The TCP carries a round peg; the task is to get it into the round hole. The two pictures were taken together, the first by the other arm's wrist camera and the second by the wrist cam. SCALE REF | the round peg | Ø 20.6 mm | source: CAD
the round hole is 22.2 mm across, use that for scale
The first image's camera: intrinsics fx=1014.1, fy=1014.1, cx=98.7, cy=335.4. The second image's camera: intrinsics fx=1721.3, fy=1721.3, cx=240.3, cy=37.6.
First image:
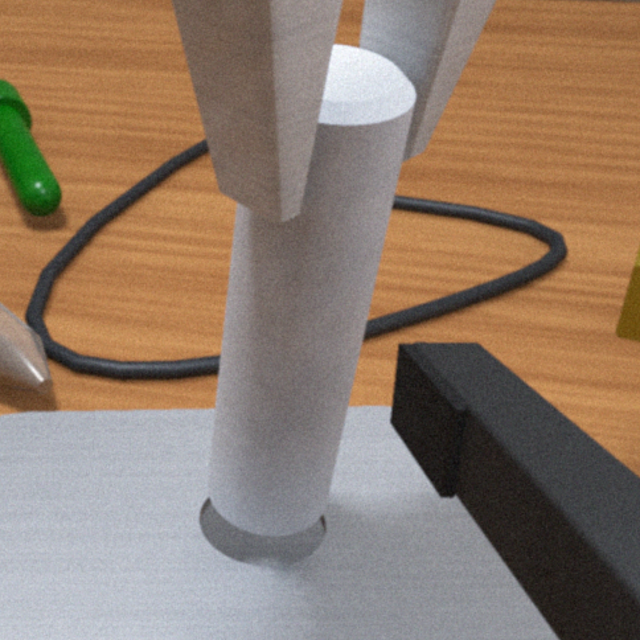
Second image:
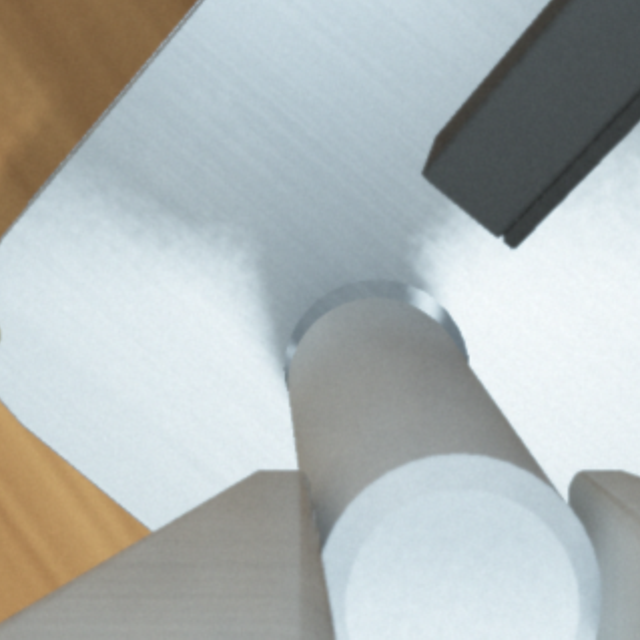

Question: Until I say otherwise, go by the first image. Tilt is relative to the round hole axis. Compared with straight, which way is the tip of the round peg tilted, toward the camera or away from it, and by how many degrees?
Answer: Away from the camera, 6°
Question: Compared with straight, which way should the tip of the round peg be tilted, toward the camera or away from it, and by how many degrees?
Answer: Toward the camera, 6°
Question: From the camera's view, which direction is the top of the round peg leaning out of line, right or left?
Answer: Right
